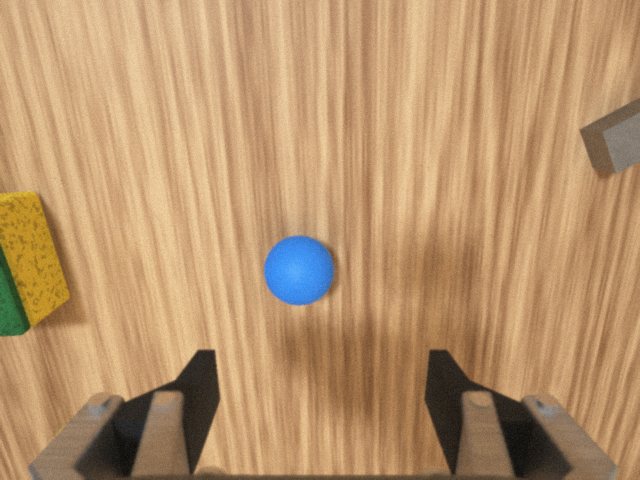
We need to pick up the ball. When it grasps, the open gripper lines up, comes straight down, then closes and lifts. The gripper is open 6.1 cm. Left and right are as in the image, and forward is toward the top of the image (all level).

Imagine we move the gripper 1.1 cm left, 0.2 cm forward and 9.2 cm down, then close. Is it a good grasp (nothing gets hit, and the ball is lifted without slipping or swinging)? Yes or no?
Yes
